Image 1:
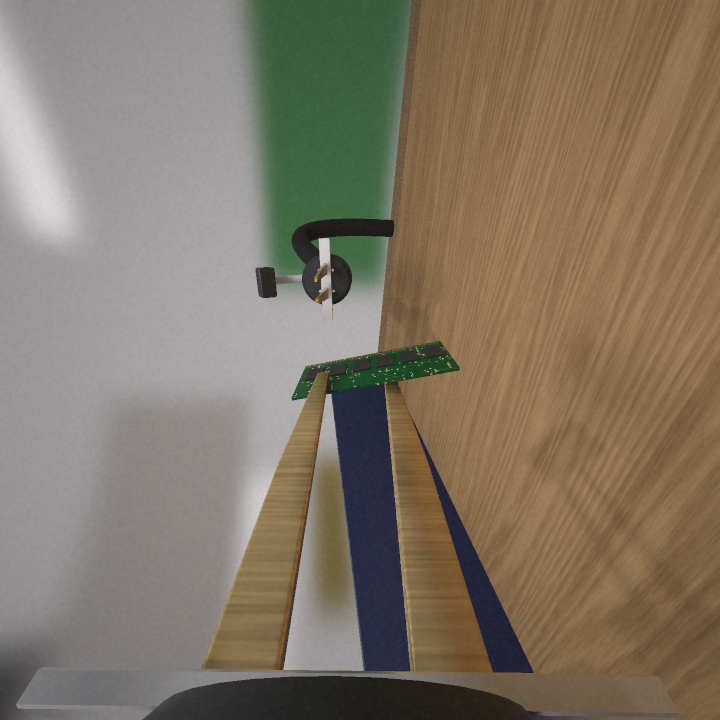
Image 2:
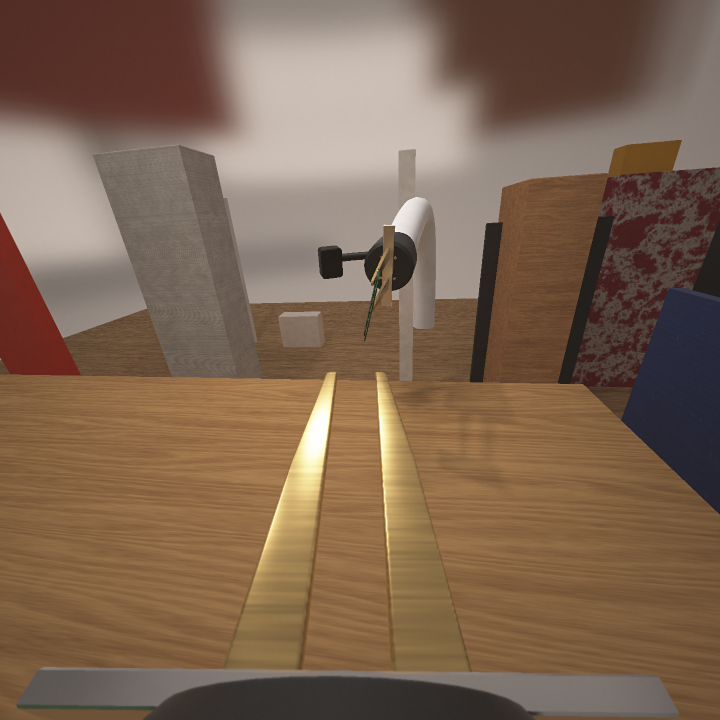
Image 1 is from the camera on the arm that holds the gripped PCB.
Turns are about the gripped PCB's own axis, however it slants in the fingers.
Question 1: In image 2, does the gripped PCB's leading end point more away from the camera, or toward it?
Toward
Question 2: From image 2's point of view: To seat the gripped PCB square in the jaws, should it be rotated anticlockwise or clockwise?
Anticlockwise
